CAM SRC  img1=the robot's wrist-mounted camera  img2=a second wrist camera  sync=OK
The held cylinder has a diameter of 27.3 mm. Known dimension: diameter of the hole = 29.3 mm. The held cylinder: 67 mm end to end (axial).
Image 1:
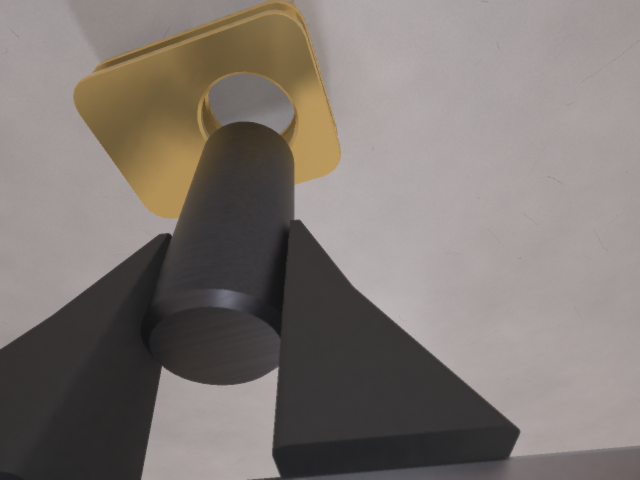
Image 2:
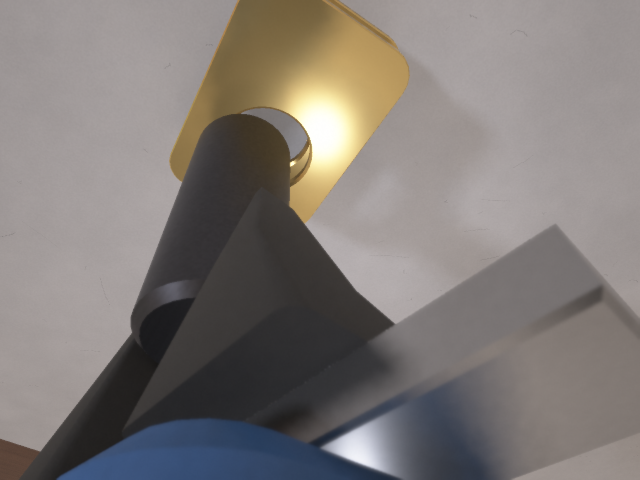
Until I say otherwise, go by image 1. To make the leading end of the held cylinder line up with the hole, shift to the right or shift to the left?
left
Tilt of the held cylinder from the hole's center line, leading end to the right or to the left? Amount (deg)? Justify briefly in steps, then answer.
Leading end at (249,161)
50 mm back along its center line: (229,279)
If it were straight, that would be at (229,279)
The difference has a component of 0.0 px to the right
At about 4.84 px/mm, that's 0.0 / 4.84 = 0.0 mm
Its tail end leans asin(0.0 / 50) = 0° that way
Answer: 0°
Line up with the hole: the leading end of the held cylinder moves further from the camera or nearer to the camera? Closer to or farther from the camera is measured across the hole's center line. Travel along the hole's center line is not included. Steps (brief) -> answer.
Image 1: leading end at (249,161), hole at (248,122)
Image 2: leading end at (244,154), hole at (265,152)
Let g be the gap along the axis, d the offset away from image 1's camera, and s the offset to the right in image 1
s ≈ 2.3 mm
In image 1 it looks 11.0 mm out along the axis: 0.43 g + 0.9 d - 0.02 s = 11.0
In image 2 it looks 1.5 mm out along the axis: 0.48 g - 0.71 d + 0.52 s = 1.5
Solving: g = 11.0 mm, d = 7.0 mm
Answer: nearer
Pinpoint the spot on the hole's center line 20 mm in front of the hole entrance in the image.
(242,154)
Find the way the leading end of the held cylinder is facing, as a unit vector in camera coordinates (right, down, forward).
[-0.05, -0.64, 0.77]
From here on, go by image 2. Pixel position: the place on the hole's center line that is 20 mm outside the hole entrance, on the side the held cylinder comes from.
(261,185)
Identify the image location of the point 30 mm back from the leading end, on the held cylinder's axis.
(233,214)
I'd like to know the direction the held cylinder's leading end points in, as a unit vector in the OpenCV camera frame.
[-0.05, -0.64, 0.77]
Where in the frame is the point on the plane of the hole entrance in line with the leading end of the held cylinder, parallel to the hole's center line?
(247,137)
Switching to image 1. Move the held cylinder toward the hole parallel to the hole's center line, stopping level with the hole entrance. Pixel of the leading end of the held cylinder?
(252,144)
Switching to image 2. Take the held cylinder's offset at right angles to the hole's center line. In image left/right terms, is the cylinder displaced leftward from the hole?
Yes
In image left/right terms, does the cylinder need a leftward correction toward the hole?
No
